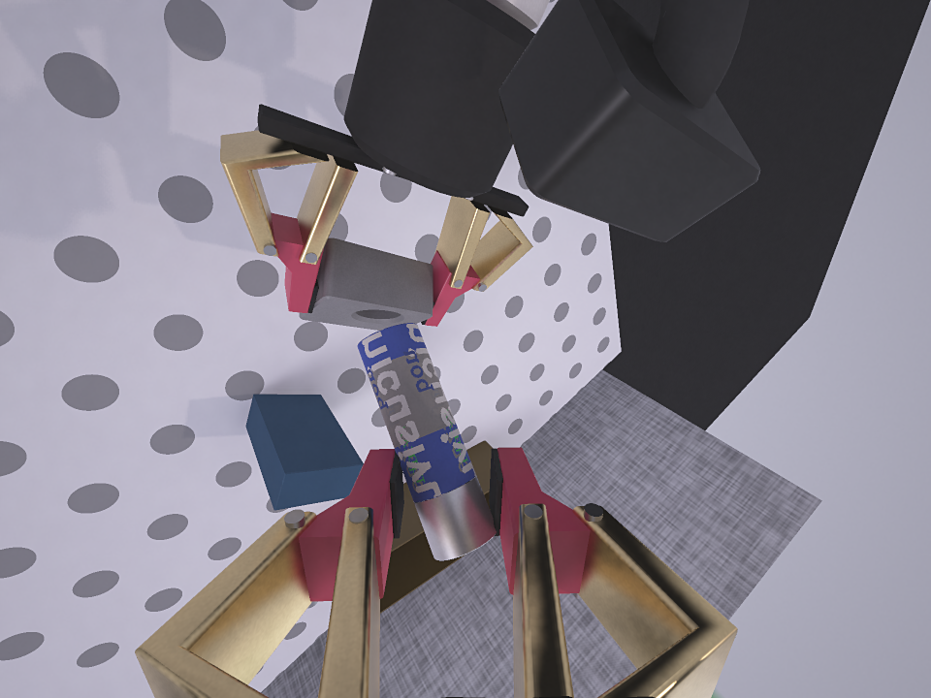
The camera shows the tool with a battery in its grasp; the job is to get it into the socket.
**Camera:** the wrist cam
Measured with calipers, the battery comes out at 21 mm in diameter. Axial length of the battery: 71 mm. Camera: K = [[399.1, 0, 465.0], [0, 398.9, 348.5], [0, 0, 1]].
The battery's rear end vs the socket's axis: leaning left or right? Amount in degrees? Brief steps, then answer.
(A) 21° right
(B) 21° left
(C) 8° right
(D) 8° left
Leading end at [387, 335]
50 mm back along its center line: [442, 480]
If it were straight, that would be at [383, 493]
The difference has a component of 58.0 px right
At about 3.22 px/mm, that's 58.0 / 3.22 = 18.0 mm
Its rear end leans asin(18.0 / 50) = 21° that way, so its leading end points left
Answer: A
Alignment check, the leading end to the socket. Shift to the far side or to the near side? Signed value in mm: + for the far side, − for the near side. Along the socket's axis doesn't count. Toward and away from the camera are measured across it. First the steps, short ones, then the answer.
Leading end at [387, 335], socket at [378, 317]
Gap along the axis ≈ 24.1 mm
Pushed straight in, it lands at [389, 267]
Its miss has a component of 48.8 px to the near side
Scale that way ≈ 0.73 px/mm
Offset = 48.8 / 0.73 = 66.8 mm
Answer: 66.8
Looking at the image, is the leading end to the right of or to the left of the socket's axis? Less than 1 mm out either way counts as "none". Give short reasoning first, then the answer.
Leading end at [387, 335], socket at [378, 317]
Gap along the axis ≈ 24.1 mm
Pushed straight in, it lands at [389, 267]
Its miss has a component of 9.4 px right
Scale that way ≈ 2.41 px/mm
Offset = 9.4 / 2.41 = 3.9 mm
Answer: right
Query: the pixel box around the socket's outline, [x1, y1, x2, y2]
[355, 311, 400, 322]
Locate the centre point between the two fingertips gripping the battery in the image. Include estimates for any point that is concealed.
[446, 475]
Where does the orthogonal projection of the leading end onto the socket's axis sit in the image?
[376, 364]
